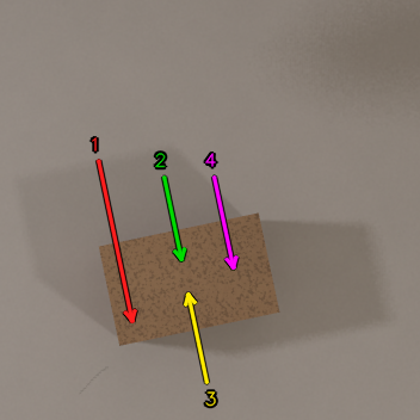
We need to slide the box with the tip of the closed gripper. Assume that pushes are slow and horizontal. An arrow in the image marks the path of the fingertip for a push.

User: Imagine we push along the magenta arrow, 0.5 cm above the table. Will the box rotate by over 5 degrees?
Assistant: Yes
